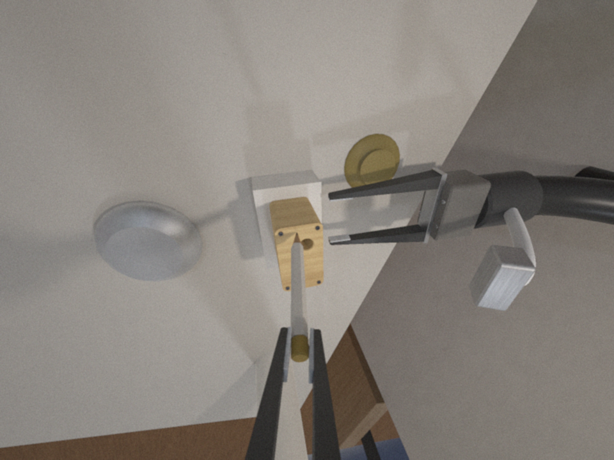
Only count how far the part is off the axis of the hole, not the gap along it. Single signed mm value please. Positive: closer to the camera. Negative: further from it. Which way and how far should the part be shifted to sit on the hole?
-18.6
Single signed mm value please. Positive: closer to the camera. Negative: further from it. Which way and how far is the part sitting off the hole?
18.6
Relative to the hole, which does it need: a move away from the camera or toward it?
away
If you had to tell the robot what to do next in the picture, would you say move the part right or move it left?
I'd say move it right.
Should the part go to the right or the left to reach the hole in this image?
The right
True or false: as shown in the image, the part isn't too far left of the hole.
False
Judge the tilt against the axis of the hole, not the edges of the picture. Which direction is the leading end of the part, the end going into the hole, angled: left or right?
right
